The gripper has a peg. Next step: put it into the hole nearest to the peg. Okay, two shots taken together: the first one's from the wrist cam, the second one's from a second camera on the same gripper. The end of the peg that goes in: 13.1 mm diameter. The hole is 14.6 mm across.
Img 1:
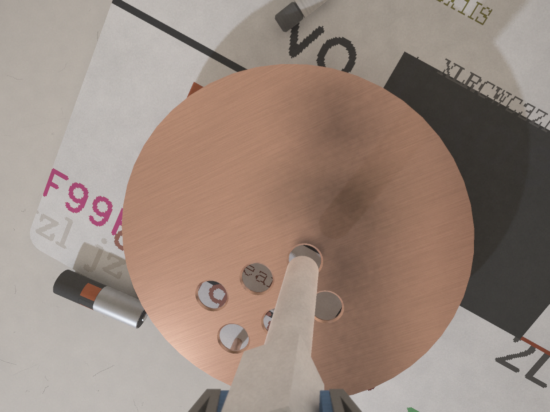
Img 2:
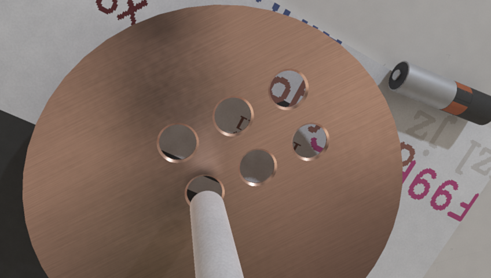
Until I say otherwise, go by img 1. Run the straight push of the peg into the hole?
Yes. It's lined up and straight, so push it straight in.
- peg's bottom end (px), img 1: [302, 270]
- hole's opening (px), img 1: [304, 260]
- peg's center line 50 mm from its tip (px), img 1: [289, 337]
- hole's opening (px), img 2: [204, 193]
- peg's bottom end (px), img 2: [207, 206]
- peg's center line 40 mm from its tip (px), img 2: [217, 266]
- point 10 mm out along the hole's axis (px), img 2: [206, 203]
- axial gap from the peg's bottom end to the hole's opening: 12.2 mm
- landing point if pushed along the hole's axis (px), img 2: [204, 193]
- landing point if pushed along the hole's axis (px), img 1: [304, 260]
